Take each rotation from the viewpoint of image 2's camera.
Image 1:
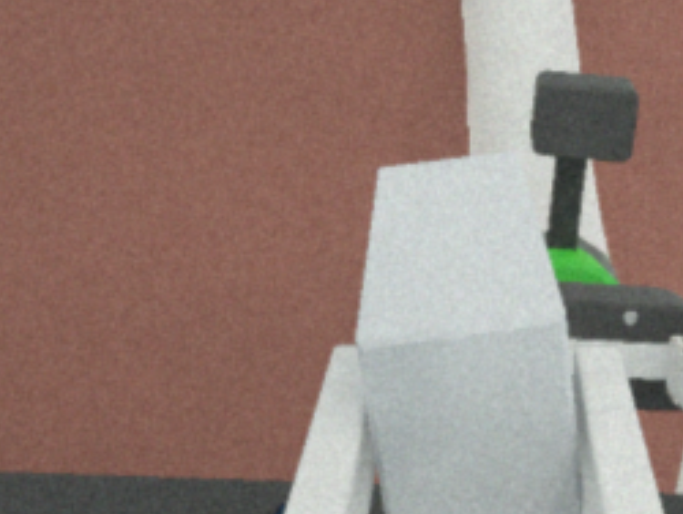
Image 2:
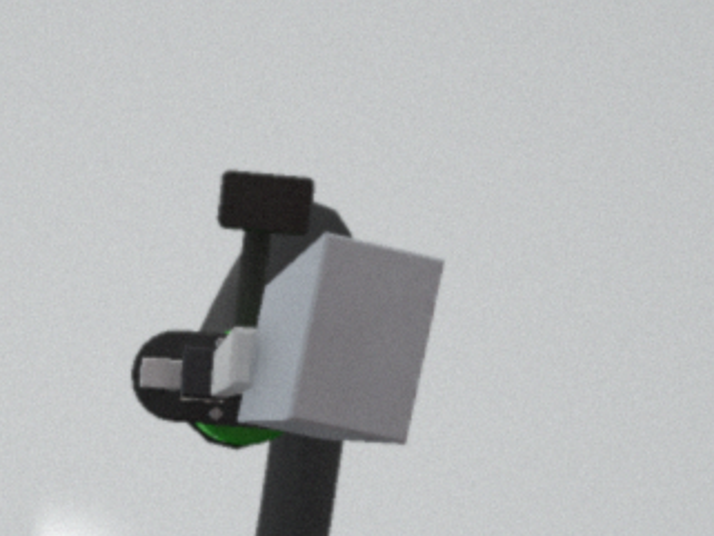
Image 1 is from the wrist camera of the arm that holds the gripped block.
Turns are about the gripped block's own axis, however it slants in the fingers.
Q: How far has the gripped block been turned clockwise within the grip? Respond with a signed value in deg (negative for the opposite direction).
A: 7
